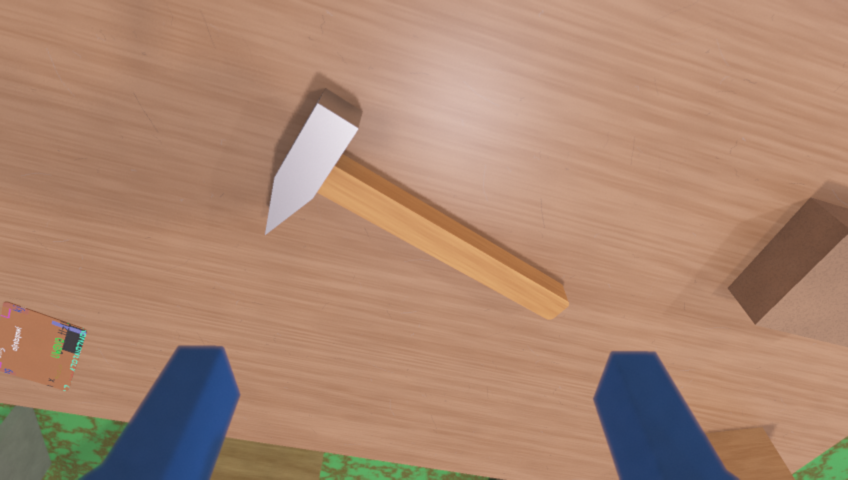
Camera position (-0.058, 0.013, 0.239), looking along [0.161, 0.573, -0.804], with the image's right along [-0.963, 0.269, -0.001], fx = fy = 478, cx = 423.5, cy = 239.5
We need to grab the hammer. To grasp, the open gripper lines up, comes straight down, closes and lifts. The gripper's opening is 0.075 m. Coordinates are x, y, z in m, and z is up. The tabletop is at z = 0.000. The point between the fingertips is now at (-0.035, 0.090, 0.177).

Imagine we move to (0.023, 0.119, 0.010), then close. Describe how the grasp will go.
It's held firmly, and lifts cleanly.
